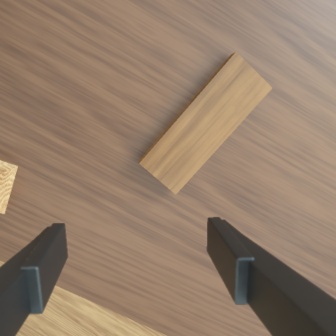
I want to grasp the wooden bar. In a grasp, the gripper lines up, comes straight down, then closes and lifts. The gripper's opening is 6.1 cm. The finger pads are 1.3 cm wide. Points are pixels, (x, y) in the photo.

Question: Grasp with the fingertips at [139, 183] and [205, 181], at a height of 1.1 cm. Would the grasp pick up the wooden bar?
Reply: No
